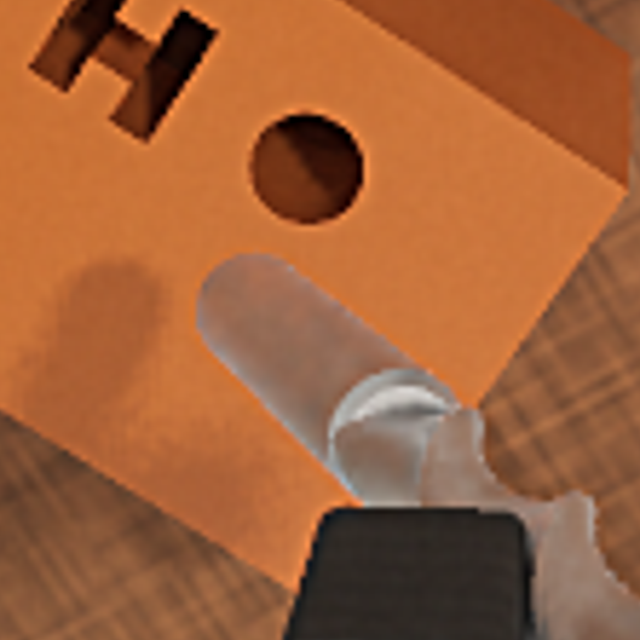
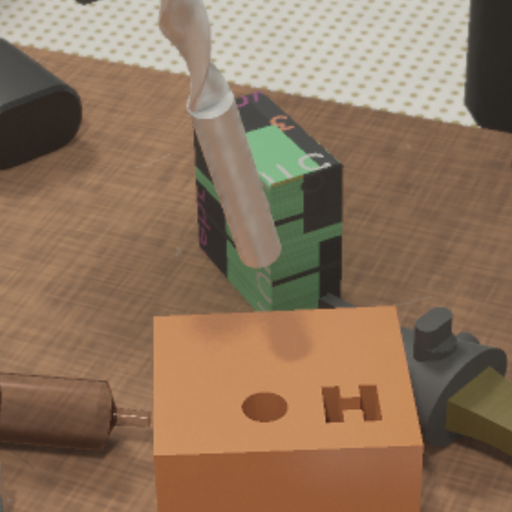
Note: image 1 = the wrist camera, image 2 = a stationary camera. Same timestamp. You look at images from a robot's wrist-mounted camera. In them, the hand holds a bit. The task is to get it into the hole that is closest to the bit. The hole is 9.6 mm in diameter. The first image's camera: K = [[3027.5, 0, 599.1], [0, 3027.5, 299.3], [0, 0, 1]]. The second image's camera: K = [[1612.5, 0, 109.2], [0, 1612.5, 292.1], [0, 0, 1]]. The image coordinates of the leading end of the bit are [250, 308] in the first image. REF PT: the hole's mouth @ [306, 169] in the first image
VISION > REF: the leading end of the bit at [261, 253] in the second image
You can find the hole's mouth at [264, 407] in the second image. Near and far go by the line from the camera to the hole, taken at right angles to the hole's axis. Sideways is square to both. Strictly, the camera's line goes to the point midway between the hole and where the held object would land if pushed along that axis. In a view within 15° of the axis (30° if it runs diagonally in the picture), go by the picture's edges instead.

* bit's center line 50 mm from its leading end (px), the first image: [426, 465]
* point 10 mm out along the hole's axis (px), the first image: [293, 201]
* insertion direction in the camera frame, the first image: [0.02, -0.30, 0.96]
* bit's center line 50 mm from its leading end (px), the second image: [201, 75]
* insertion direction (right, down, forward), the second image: [0.07, 0.80, 0.59]
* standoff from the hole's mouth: 39.4 mm
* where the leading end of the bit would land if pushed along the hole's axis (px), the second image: [264, 408]
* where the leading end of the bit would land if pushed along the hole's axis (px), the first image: [310, 166]

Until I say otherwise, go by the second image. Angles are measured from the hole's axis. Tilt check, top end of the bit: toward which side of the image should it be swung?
Right

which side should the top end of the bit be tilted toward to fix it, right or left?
right

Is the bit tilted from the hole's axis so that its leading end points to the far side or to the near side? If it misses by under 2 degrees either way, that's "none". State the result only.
far side

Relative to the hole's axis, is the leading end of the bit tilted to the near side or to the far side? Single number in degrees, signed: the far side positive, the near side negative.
17

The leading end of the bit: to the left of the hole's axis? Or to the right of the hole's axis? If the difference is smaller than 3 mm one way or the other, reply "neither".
neither

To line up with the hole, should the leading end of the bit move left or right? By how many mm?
right, 0.1 mm

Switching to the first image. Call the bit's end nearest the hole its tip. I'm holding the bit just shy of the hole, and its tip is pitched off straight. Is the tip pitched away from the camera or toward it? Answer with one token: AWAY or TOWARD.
AWAY

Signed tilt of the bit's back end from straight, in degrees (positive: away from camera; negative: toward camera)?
-14°
